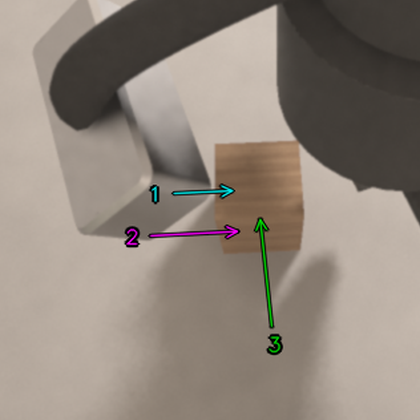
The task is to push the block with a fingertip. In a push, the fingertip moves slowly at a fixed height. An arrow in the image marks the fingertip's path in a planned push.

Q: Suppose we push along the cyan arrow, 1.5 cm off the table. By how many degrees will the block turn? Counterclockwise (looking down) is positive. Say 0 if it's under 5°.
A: -11
